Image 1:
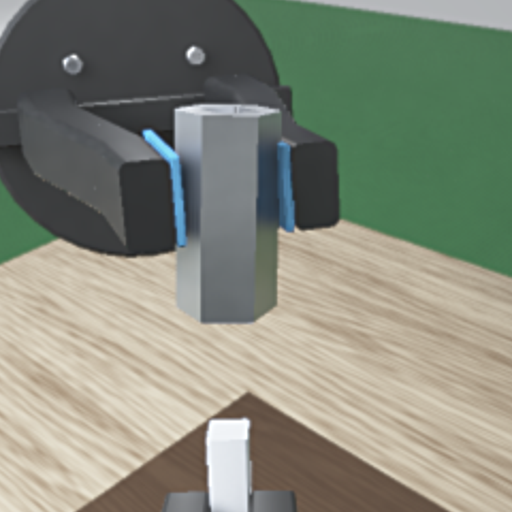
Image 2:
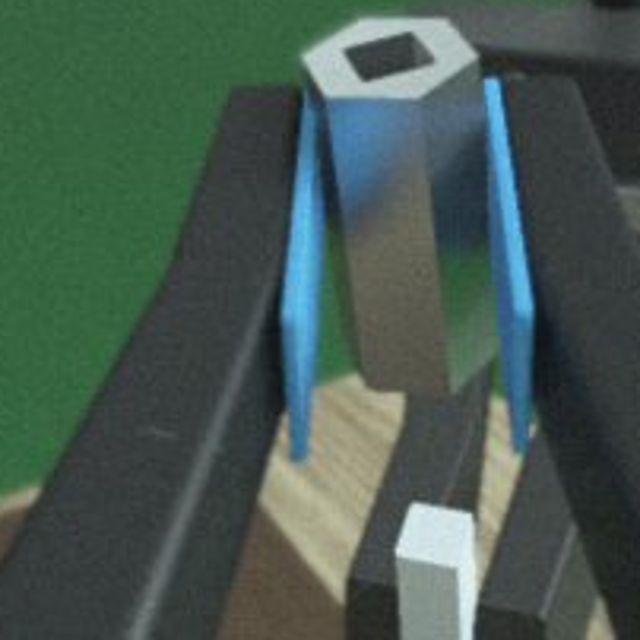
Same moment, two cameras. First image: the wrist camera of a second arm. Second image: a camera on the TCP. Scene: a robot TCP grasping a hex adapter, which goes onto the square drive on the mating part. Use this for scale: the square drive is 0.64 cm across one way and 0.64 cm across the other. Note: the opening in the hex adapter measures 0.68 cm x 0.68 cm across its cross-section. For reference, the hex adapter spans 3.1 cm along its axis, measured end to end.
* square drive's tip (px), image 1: [228, 429]
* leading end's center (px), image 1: [226, 308]
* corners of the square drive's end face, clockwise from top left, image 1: [210, 420], [248, 419], [246, 439], [206, 440]
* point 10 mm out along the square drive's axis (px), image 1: [225, 372]
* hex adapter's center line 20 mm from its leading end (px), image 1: [228, 180]
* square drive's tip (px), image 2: [434, 534]
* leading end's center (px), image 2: [422, 343]
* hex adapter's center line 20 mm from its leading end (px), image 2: [400, 160]
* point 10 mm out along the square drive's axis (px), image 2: [430, 455]
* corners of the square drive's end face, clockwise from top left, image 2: [412, 502], [473, 514], [458, 568], [394, 555]
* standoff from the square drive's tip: 21.6 mm
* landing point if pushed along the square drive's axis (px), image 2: [432, 518]
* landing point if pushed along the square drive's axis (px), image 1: [232, 435]

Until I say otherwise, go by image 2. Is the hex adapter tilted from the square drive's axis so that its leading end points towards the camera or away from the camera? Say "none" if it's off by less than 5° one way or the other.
none

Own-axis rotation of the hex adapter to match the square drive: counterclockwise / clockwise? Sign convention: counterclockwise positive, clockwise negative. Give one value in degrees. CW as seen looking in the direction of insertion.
-35

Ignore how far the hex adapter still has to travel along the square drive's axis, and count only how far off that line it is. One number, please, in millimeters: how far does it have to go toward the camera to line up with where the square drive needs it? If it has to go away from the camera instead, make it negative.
+2.0 mm

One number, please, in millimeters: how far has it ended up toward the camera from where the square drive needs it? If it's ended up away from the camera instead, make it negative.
-2.0 mm

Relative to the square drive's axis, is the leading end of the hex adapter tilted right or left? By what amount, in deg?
3° right

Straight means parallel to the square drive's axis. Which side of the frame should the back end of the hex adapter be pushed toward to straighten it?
Right
